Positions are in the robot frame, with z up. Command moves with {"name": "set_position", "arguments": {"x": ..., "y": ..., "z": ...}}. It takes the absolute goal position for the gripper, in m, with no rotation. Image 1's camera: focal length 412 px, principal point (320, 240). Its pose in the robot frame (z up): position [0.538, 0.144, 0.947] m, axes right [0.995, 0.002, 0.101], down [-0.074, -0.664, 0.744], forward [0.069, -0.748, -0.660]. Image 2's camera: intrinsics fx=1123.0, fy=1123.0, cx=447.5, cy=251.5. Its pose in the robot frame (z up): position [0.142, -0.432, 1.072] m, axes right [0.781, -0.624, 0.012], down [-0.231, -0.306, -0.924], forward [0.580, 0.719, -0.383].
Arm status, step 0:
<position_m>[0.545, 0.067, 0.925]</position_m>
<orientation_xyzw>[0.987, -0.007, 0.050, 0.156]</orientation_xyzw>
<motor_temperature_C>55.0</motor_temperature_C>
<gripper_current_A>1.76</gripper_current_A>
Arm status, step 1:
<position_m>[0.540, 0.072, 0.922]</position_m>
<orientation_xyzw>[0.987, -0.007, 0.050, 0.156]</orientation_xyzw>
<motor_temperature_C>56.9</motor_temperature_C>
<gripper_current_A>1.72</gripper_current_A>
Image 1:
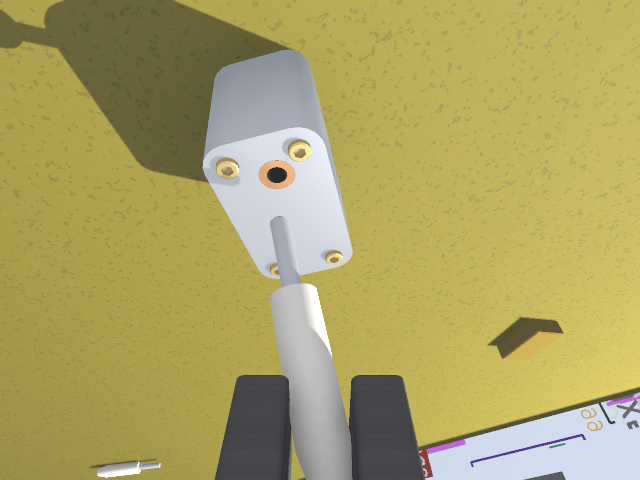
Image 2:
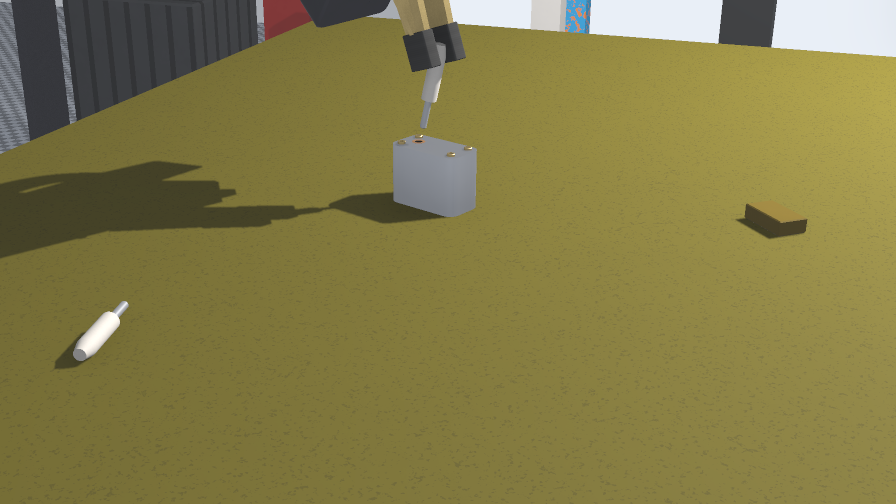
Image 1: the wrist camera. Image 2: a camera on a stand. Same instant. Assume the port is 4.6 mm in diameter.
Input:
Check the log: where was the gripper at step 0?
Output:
[0.545, 0.067, 0.925]
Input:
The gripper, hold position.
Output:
{"name": "set_position", "arguments": {"x": 0.540, "y": 0.072, "z": 0.922}}
